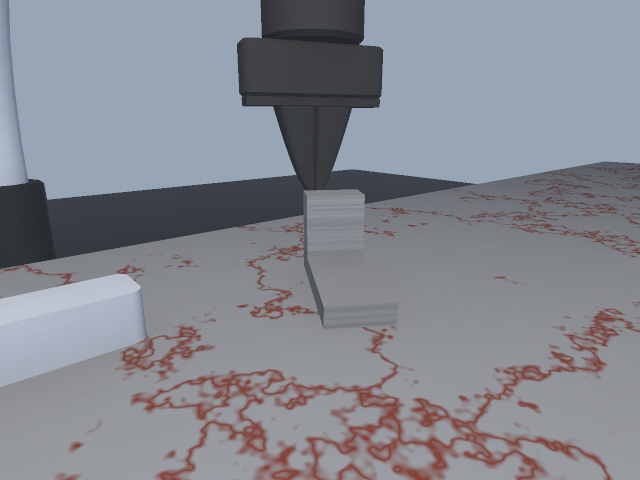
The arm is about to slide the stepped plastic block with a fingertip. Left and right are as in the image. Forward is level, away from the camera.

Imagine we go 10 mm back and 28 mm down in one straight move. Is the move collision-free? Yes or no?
Yes
